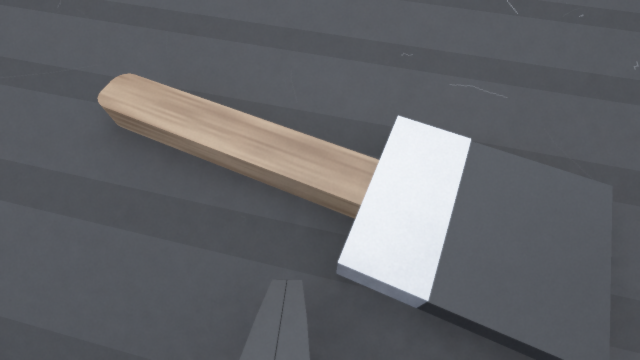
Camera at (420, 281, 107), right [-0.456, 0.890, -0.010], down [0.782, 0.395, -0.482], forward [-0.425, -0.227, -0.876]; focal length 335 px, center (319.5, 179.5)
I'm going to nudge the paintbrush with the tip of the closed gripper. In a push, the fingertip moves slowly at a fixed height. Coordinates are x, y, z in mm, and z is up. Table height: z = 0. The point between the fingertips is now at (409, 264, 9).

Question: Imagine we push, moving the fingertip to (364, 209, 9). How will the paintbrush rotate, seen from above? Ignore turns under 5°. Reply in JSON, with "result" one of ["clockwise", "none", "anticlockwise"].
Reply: {"result": "clockwise"}

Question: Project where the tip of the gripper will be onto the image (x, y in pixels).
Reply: (221, 112)

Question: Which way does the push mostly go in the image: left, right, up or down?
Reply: up

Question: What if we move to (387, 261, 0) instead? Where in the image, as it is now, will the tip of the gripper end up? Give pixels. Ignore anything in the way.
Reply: (315, 232)

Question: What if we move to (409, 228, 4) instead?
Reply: (192, 242)
